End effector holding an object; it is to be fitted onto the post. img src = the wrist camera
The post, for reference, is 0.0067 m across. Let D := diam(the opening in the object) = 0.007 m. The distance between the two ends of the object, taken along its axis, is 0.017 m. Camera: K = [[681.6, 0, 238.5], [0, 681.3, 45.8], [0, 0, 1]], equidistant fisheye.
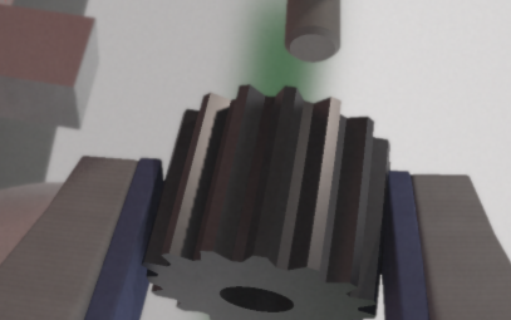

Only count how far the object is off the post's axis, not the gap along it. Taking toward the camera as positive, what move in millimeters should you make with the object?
-1.2 mm
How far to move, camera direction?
1.2 mm away from the camera.
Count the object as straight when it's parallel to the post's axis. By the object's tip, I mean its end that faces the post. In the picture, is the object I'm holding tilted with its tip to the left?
No
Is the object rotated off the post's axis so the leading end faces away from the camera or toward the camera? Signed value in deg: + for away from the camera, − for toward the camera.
1
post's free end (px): (312, 48)
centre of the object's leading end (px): (284, 148)
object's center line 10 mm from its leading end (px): (268, 236)
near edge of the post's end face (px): (313, 34)
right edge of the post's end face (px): (335, 49)
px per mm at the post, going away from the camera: 5.3
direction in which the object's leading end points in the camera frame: [0.18, -0.76, 0.62]
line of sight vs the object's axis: 59°
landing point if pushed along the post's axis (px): (290, 41)
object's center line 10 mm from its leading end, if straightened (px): (278, 238)
